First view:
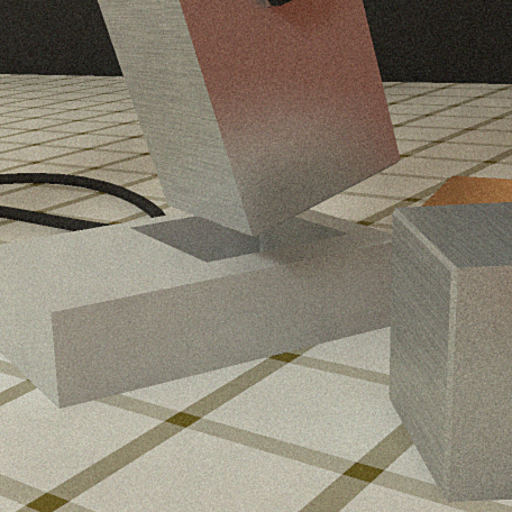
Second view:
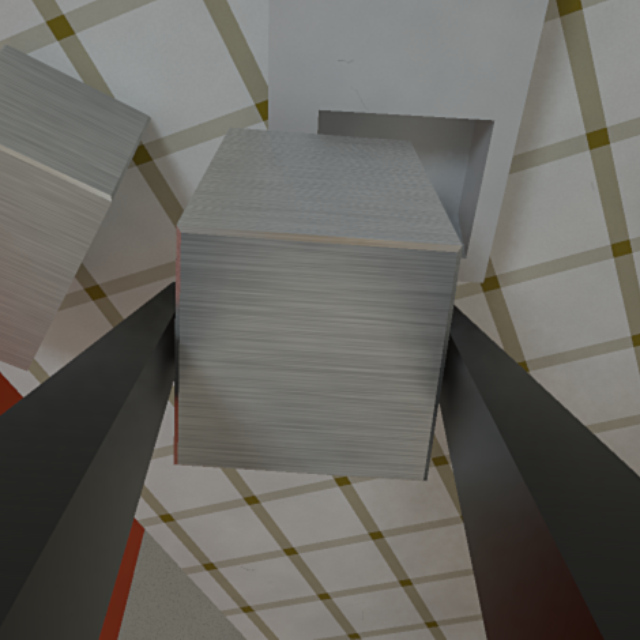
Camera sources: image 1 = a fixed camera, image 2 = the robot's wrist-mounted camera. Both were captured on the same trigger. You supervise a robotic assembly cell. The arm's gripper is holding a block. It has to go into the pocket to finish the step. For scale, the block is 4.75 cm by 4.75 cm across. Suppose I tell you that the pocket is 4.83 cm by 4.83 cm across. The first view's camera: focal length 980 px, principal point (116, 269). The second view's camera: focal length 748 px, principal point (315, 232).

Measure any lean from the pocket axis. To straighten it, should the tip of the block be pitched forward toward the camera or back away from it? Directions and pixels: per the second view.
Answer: The tip should be pitched forward toward the camera.
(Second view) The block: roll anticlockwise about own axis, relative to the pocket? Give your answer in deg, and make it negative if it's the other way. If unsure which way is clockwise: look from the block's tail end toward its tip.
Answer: -1
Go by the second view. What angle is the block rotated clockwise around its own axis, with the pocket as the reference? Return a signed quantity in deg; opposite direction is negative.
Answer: +1
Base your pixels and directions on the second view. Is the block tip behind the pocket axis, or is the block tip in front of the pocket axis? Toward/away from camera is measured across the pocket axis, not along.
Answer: in front
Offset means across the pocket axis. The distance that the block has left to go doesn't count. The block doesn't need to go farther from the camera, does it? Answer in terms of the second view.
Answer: Yes, it does.
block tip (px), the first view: (278, 186)
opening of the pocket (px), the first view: (235, 230)
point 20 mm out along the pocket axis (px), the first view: (233, 165)
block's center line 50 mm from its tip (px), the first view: (227, 12)
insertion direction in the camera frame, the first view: [0.06, 0.96, 0.29]
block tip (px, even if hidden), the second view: (313, 218)
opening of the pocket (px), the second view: (397, 189)
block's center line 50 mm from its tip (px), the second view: (311, 295)
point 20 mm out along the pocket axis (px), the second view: (400, 229)
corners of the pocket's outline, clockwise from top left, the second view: (318, 109), (494, 120), (466, 258), (311, 249)
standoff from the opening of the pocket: 17.6 mm
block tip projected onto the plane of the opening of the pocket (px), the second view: (316, 183)
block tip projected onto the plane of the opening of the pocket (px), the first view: (279, 247)
